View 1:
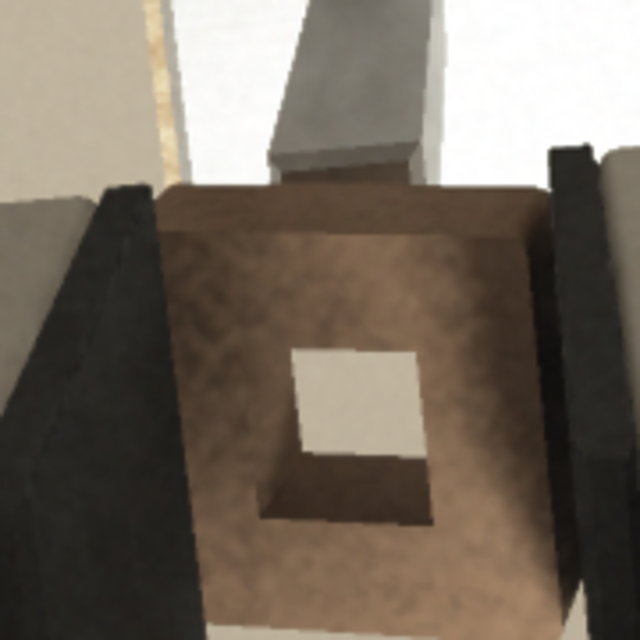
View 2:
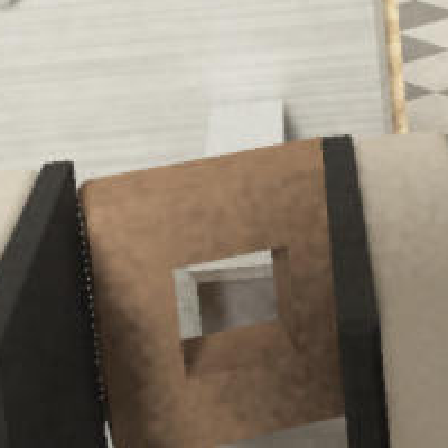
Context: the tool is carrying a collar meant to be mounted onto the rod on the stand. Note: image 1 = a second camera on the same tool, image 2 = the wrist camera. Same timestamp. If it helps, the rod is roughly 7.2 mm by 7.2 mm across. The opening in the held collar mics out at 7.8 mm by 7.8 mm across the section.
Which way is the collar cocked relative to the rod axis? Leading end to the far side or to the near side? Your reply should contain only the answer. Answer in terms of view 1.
near side

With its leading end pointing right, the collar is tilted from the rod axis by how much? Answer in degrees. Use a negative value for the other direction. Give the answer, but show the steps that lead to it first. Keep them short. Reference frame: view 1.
Leading end at (376, 374)
10 mm back along its center line: (300, 491)
If it were straight, that would be at (364, 488)
The difference has a component of 62.8 px left
At about 25.09 px/mm, that's 62.8 / 25.09 = 2.5 mm
Its rear end leans asin(2.5 / 10) = 14° that way, so its leading end points right
Final answer: 14

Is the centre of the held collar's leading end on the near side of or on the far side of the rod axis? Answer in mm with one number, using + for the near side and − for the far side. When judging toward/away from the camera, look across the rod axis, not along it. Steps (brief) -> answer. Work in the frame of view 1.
View 1: leading end at (376, 374), rod at (351, 227)
View 2: leading end at (219, 278), rod at (239, 316)
Let g be the gap along the axis, d the offset away from view 1's camera, and s the offset to the right in view 1
s ≈ 1.9 mm
In view 1 it looks 6.1 mm out along the axis: 0.38 g + 0.92 d - 0.02 s = 6.1
In view 2 it looks -2.5 mm out along the axis: 0.46 g - 0.89 d - 0.06 s = -2.5
Solving: g = 4.3 mm, d = 4.9 mm
Final answer: -4.9

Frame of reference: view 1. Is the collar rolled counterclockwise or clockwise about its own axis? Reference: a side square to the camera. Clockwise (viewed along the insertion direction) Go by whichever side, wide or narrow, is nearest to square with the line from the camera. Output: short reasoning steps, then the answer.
Across its leading end, its midline runs from (186, 368) to (574, 380)
Square to the camera, that would run from (208, 259) to (547, 491)
So it's rolled about 36° counterclockwise
Final answer: counterclockwise

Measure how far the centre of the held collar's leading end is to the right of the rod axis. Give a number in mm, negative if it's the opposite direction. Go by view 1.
1.9

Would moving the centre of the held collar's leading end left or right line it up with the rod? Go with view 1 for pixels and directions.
left
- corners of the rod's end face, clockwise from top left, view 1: (280, 172), (408, 160), (421, 281), (294, 293)
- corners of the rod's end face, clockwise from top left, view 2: (196, 283), (275, 275), (283, 349), (204, 357)
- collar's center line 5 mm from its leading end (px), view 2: (235, 308)
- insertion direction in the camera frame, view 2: [-0.02, -0.16, 0.99]
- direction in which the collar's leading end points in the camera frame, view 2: [-0.27, -0.12, 0.95]
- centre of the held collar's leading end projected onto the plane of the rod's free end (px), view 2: (221, 251)
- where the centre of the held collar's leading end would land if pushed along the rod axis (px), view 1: (380, 331)
